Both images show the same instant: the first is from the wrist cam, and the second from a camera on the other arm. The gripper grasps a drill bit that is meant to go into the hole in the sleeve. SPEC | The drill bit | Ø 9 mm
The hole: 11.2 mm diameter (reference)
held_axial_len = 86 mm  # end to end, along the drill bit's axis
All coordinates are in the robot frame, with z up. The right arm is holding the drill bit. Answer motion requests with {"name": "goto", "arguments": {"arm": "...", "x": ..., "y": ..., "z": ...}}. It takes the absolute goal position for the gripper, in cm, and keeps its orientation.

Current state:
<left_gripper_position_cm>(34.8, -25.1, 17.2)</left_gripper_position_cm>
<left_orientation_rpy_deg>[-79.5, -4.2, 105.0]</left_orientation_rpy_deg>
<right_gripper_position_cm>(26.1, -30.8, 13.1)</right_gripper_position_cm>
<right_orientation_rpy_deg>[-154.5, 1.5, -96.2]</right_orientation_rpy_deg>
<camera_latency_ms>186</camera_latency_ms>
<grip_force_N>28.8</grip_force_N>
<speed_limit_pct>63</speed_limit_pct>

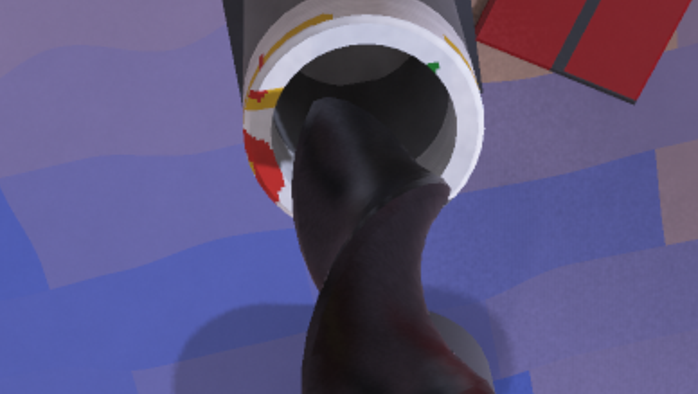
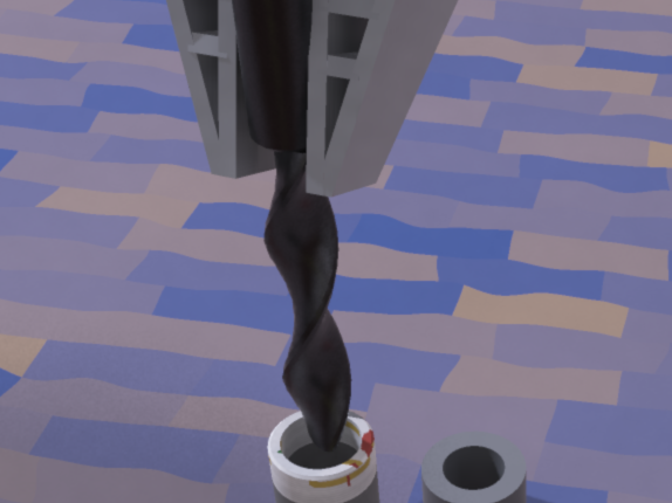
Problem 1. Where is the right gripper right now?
(26.1, -30.8, 13.1)
